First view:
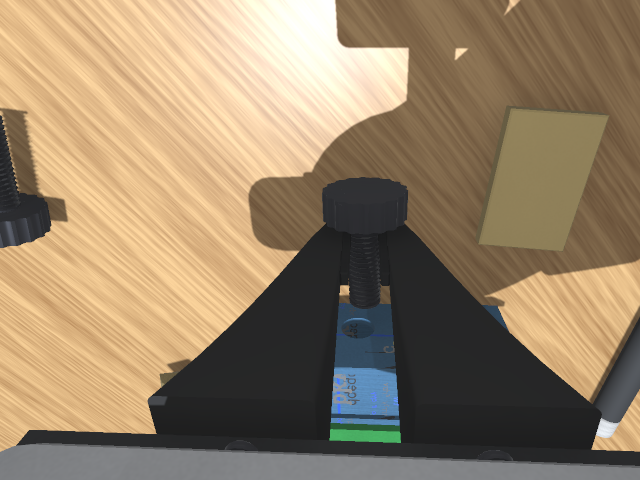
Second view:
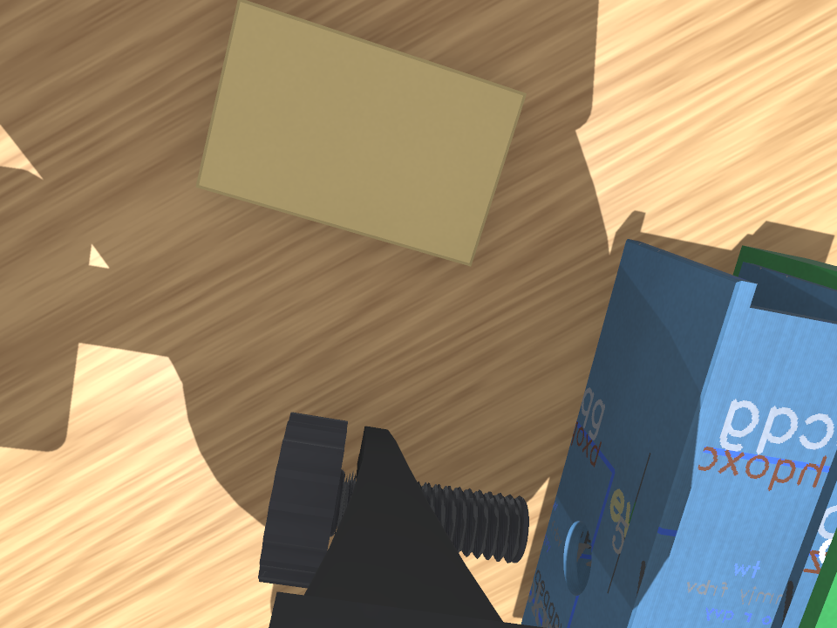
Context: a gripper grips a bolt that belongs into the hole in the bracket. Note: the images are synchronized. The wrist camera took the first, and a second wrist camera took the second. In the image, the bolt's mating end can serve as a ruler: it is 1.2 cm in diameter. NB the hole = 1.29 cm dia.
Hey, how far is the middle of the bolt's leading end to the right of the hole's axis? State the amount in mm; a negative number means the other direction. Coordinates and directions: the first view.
2.6

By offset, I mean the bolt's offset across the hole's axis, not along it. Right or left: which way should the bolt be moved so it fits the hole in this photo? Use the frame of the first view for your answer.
left

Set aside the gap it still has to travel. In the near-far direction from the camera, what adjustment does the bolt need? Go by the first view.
Move it nearer the camera.

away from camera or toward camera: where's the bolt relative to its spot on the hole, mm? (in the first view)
away from camera, 2.2 mm

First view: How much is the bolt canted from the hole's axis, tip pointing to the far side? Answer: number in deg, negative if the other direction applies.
-1
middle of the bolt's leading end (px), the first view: (364, 301)
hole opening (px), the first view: (357, 327)
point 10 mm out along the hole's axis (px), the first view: (357, 306)
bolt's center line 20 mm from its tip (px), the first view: (364, 253)
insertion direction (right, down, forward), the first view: [0.03, 0.89, 0.45]
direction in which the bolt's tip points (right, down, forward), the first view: [0.04, 0.90, 0.43]
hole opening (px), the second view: (576, 557)
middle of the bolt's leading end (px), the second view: (519, 529)
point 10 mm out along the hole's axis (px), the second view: (523, 550)
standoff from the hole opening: 10.9 mm
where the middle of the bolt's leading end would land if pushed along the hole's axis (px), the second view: (576, 537)
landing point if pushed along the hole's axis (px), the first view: (364, 324)

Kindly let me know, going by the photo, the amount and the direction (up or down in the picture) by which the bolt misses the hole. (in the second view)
Up, 3.4 mm

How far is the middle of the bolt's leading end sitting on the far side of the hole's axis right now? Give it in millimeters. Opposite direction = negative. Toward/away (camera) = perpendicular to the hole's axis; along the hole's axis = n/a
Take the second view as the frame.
0.6
